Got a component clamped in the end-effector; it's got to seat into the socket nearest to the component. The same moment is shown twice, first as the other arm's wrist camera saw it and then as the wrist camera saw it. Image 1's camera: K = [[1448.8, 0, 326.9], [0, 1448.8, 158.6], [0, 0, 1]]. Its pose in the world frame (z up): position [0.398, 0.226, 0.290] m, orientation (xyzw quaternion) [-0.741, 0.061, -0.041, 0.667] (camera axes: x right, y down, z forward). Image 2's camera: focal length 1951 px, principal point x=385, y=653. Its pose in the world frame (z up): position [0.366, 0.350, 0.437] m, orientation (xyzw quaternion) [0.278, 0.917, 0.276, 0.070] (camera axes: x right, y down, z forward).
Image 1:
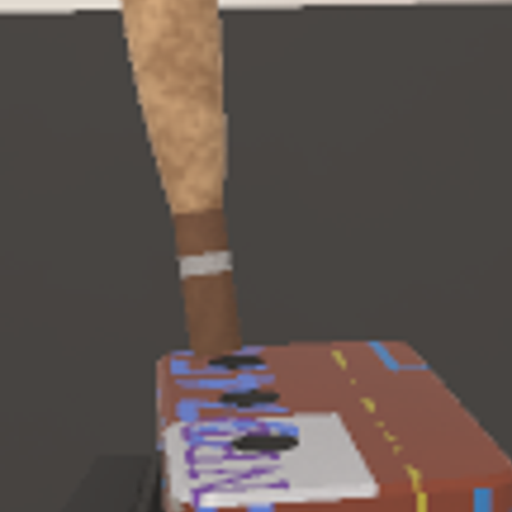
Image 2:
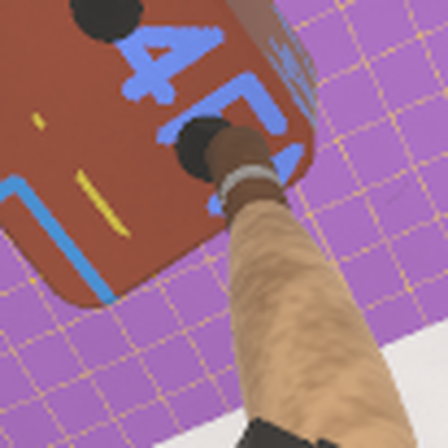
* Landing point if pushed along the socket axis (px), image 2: x=237, y=151
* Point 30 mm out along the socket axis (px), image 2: x=191, y=263
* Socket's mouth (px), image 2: x=209, y=148
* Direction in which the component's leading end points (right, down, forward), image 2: [-0.20, -0.61, 0.77]
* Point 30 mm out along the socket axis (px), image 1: x=229, y=112
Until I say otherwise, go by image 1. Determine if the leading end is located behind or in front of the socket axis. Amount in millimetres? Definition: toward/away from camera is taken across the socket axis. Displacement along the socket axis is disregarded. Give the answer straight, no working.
Behind, 2 mm
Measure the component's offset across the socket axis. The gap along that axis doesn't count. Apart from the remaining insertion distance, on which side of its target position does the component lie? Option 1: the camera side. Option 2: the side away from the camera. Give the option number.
2
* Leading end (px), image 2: x=237, y=153
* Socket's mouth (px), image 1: x=236, y=361
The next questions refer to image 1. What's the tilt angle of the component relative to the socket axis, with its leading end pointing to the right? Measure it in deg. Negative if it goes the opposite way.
6
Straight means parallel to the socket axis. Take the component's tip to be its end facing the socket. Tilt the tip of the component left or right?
Left
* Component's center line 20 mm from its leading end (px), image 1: x=194, y=189
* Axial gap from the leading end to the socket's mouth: 1 mm
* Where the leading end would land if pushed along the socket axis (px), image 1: x=217, y=359
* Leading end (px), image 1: x=217, y=353
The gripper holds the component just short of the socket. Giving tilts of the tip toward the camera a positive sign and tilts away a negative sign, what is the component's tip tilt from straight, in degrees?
+10°
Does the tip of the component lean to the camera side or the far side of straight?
It leans to the camera side, by 10°.
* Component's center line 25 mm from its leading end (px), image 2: x=276, y=270
